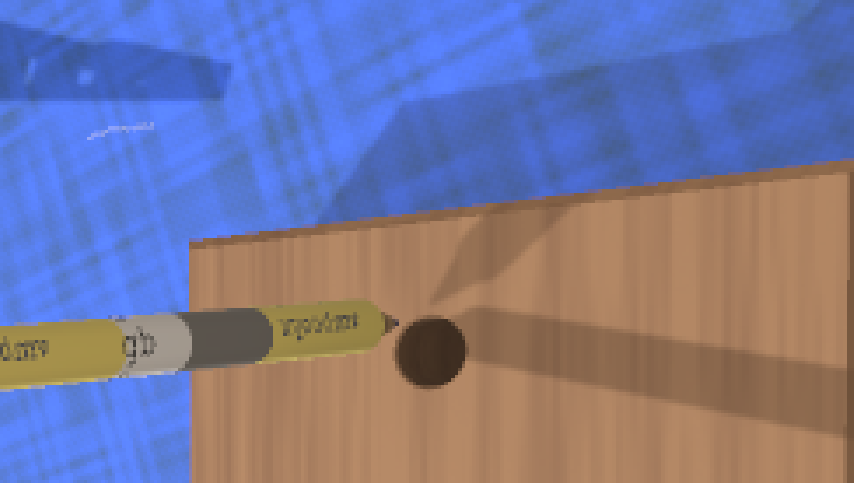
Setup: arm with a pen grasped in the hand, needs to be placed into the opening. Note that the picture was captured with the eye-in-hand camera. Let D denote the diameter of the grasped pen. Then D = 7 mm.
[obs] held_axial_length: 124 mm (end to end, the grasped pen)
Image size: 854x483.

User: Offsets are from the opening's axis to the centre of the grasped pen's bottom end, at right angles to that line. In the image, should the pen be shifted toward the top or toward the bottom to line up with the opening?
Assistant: Toward the bottom
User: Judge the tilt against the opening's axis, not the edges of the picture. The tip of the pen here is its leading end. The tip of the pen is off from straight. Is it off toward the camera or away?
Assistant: away
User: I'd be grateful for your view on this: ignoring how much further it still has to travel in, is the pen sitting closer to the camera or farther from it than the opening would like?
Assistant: farther
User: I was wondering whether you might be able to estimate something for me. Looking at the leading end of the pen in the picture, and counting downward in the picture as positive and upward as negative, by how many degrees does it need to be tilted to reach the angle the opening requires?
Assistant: +3°
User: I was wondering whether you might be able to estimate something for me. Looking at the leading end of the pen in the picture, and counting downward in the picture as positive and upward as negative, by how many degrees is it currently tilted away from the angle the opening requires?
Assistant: -3°
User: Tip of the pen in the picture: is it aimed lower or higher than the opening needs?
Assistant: higher
